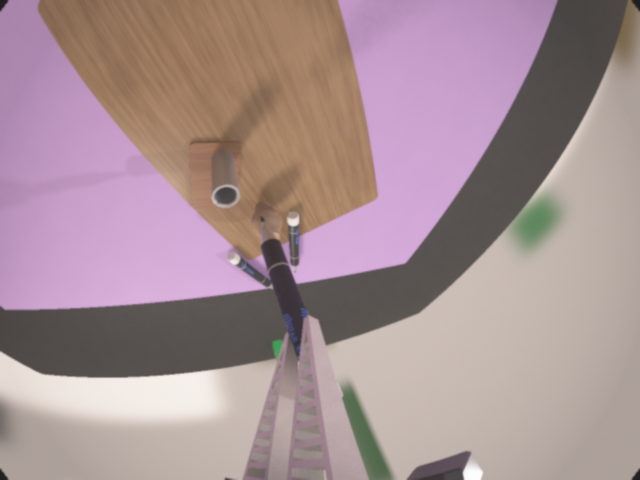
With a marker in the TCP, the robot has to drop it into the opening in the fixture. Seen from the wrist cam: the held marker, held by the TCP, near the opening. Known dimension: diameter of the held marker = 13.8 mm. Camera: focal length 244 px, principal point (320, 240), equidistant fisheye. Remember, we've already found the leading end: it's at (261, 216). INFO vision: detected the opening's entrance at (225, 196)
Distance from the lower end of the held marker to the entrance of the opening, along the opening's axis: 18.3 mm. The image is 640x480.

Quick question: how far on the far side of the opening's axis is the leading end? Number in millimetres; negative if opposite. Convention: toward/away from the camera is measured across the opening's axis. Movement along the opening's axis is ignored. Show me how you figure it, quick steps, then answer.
Leading end at (261, 216), opening at (225, 196)
Gap along the axis ≈ 18.3 mm
Pushed straight in, it lands at (257, 200)
Its miss has a component of 10.4 px farther from the camera
Scale that way ≈ 1.0 px/mm
Offset = 10.4 / 1.0 = 10.4 mm
=> 10.4
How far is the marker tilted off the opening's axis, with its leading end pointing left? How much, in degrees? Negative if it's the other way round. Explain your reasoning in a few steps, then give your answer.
Leading end at (261, 216)
50 mm back along its center line: (279, 271)
If it were straight, that would be at (277, 273)
The difference has a component of 2.0 px right
At about 1.64 px/mm, that's 2.0 / 1.64 = 1.2 mm
Its back end leans asin(1.2 / 50) = 1° that way, so its leading end points left
=> 1
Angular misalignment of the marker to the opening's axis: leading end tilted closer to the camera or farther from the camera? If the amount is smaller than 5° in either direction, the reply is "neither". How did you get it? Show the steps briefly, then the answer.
If it were straight, the marker would be seen about 45° from end-on
It's seen about 43° from end-on
Its back end leans 45 - 43 = 2° closer to the camera, so its leading end points farther from the camera
=> neither
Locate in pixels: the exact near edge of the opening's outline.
(223, 188)
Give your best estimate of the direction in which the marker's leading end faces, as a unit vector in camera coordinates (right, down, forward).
[-0.37, -0.72, 0.60]
